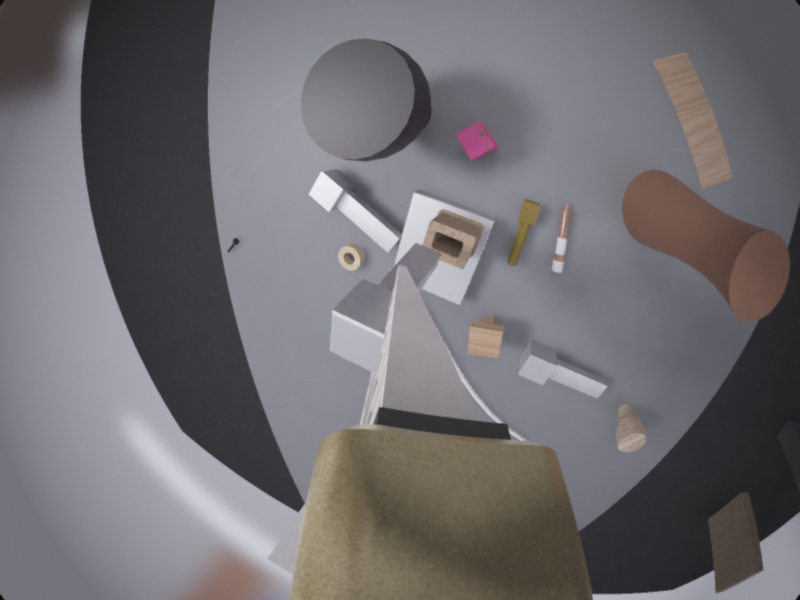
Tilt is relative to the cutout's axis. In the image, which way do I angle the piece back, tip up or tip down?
Tip down

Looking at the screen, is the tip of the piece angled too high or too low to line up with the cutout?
Too high

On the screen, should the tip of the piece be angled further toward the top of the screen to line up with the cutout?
No

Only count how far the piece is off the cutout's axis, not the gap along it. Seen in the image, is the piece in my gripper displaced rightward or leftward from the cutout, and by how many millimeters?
Leftward, 9 mm

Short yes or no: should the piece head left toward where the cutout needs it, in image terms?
No

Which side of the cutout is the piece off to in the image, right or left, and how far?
Left, 9 mm

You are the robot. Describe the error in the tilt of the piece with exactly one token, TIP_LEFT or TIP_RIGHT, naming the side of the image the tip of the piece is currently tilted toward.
TIP_RIGHT

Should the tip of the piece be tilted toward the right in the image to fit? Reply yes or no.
no

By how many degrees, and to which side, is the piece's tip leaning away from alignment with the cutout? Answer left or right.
2 degrees, right
